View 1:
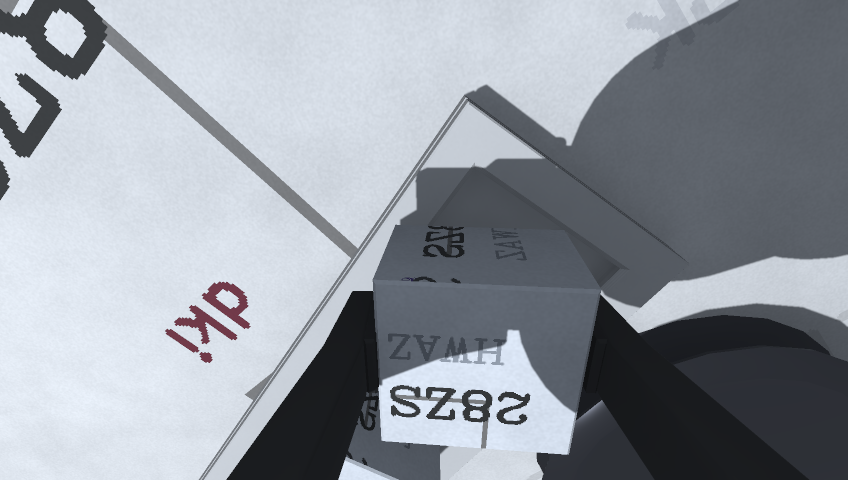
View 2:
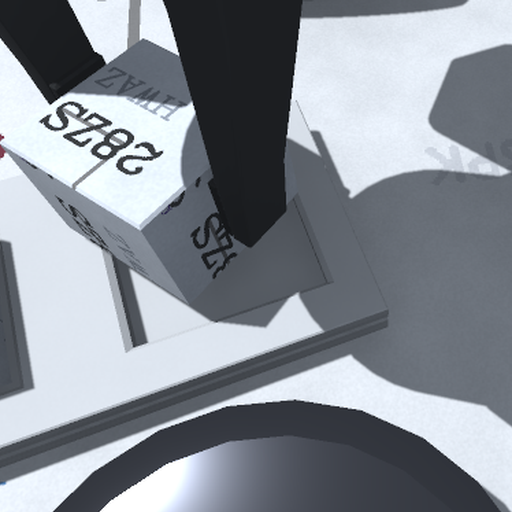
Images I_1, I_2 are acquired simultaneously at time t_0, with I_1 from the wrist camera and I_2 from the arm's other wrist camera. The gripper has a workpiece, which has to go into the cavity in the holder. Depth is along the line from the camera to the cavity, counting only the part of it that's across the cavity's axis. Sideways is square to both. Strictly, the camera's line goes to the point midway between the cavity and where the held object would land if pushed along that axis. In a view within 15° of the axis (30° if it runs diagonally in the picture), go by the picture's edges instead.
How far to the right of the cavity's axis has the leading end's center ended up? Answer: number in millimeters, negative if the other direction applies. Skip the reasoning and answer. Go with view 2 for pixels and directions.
-1.7

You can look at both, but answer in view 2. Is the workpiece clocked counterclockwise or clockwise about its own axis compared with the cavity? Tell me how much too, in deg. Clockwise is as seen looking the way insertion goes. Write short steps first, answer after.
Across its leading end, its midline runs from [129, 264] to [238, 162]
Matched to the cavity, that would run from [108, 234] to [261, 188]
So it's rolled about 34° counterclockwise
Final answer: 34 degrees counterclockwise

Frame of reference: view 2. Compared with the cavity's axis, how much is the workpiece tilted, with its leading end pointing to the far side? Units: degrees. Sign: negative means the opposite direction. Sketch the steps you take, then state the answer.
Leading end at [187, 210]
20 mm back along its center line: [153, 145]
If it were straight, that would be at [155, 152]
The difference has a component of 7.3 px to the far side
At about 3.92 px/mm, that's 7.3 / 3.92 = 1.9 mm
Its back end leans asin(1.9 / 20) = 5° that way, so its leading end points to the near side
Final answer: -5

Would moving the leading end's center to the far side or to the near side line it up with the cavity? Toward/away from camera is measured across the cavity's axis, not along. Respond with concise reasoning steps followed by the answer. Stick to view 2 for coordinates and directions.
View 2: leading end at [187, 210], cavity at [206, 231]
View 1: leading end at [474, 298], cavity at [492, 291]
Let g be the gap along the axis, d the offset away from view 2's camera, and s the offset to the right in view 2
s ≈ -1.7 mm
In view 2 it looks 6.1 mm out along the axis: 0.59 g + 0.81 d + 0.01 s = 6.1
In view 1 it looks 0.6 mm out along the axis: 0.57 g - 0.55 d - 0.61 s = 0.6
Solving: g = 3.8 mm, d = 4.8 mm
Final answer: near side
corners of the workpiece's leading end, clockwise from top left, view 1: [398, 226], [560, 231], [542, 362], [401, 354]
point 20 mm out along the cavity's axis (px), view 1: [507, 346]
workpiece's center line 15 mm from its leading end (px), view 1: [476, 337]
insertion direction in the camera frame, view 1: [0.01, -0.43, 0.90]
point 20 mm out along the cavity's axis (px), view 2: [179, 178]
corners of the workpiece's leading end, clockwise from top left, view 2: [73, 228], [184, 133], [295, 193], [190, 302]
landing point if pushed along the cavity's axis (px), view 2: [192, 219]
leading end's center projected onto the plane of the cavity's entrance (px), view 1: [472, 289]
